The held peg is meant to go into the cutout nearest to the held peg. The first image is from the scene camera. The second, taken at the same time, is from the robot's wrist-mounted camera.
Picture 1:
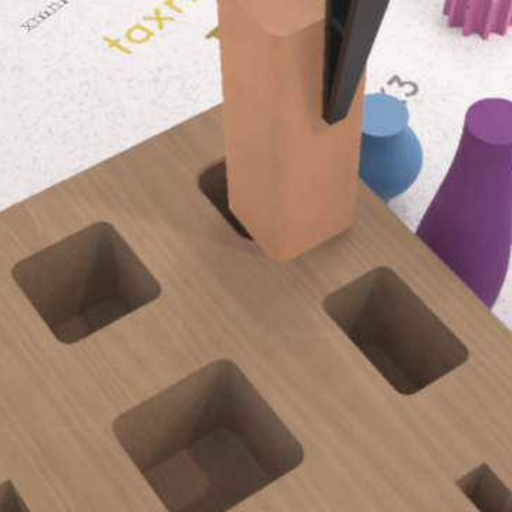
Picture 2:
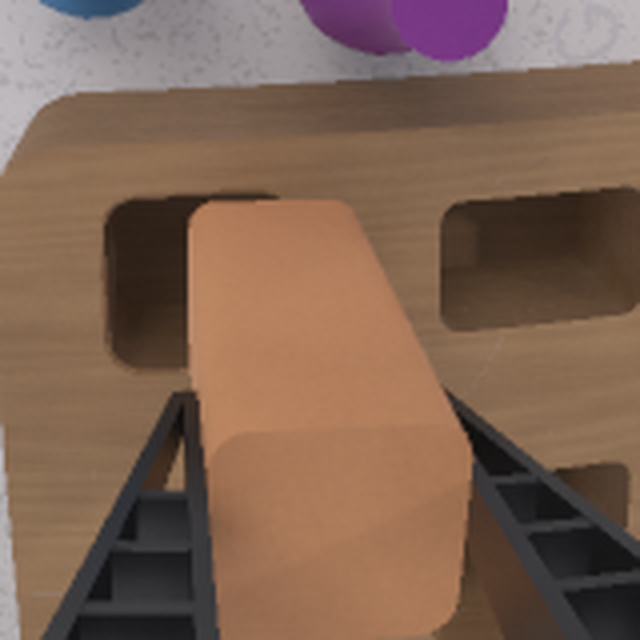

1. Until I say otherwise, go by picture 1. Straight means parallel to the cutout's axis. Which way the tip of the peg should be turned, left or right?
It should be turned to the left.
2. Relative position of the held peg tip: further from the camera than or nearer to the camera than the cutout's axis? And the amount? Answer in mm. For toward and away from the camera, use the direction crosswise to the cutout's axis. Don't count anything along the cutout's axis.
nearer, 7.7 mm
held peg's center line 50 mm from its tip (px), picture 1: (292, 52)
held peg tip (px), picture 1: (290, 211)
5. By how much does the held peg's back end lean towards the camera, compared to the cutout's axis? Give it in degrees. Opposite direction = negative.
2
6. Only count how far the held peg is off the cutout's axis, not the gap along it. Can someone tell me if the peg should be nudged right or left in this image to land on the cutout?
It should be nudged left.
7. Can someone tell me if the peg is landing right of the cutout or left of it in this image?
It's landing right of it.
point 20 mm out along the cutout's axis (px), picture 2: (203, 334)
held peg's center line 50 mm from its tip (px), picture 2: (314, 448)
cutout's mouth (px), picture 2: (198, 285)
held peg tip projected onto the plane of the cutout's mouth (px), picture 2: (272, 278)
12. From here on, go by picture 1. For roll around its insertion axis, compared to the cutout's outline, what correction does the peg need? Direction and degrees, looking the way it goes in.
Counterclockwise 2°
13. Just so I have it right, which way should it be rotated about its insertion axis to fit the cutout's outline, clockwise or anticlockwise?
Anticlockwise
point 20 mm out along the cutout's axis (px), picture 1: (266, 127)
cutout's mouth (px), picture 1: (263, 186)
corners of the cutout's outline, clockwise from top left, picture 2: (101, 200), (289, 192), (292, 365), (110, 373)
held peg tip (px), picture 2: (272, 279)
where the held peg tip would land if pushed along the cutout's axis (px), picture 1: (290, 213)
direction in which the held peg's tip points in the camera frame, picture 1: [0.05, 0.52, 0.85]
